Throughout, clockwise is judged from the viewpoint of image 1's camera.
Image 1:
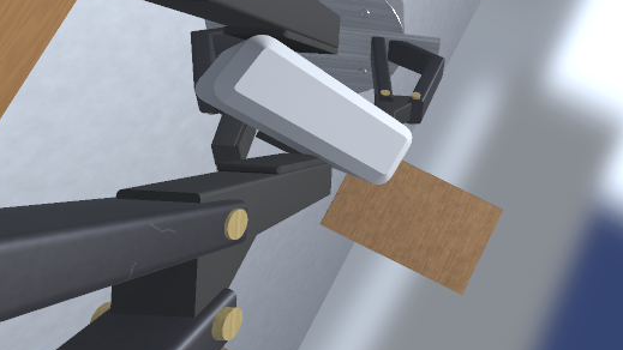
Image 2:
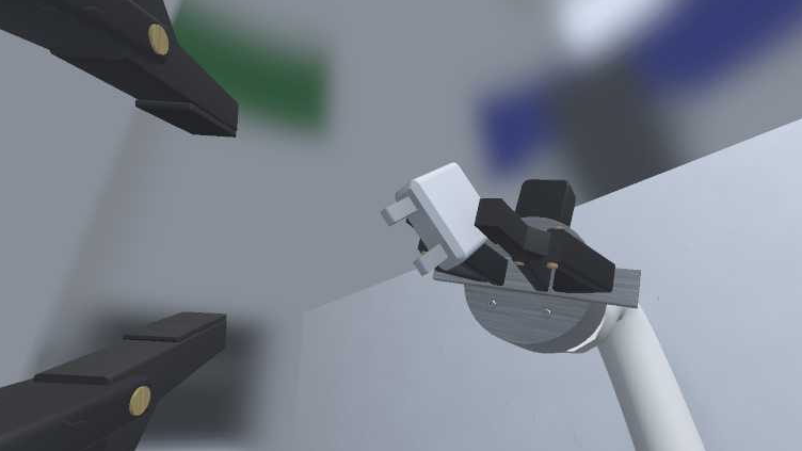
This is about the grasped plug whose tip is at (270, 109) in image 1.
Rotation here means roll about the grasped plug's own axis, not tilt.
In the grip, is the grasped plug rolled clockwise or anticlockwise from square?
Clockwise
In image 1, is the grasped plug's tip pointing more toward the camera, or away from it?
Away
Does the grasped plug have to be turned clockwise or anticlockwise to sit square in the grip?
Anticlockwise
